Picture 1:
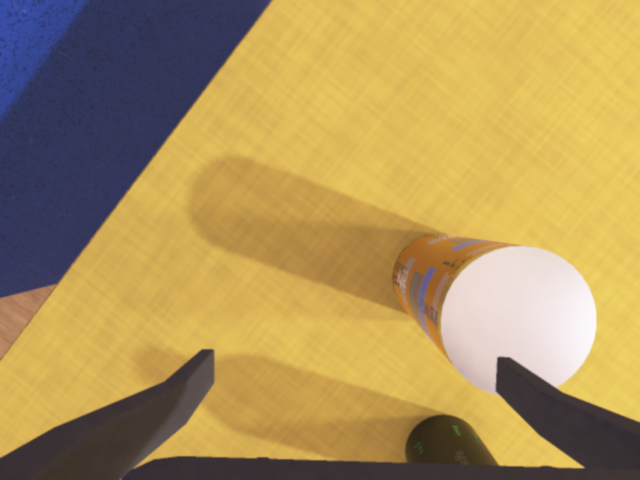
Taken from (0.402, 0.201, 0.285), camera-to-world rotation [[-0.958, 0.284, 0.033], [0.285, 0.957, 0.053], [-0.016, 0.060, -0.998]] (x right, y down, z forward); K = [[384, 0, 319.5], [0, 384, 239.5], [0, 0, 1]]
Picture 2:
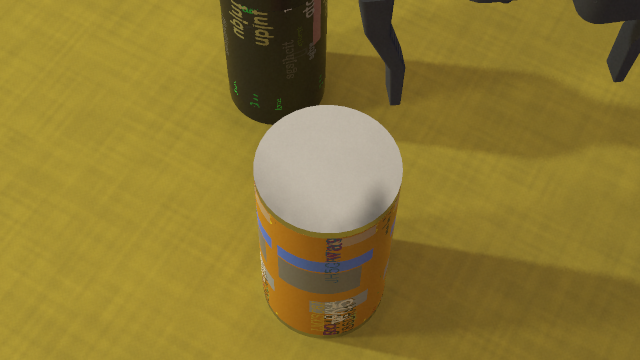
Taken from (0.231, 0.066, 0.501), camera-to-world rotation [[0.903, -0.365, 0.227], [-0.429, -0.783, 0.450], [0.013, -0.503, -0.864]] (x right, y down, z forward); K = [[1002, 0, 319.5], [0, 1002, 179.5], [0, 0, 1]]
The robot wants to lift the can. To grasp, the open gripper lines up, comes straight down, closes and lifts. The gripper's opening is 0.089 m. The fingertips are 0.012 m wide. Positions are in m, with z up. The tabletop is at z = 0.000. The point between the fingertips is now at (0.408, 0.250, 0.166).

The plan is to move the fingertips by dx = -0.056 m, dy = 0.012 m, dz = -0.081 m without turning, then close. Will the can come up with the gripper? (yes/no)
no
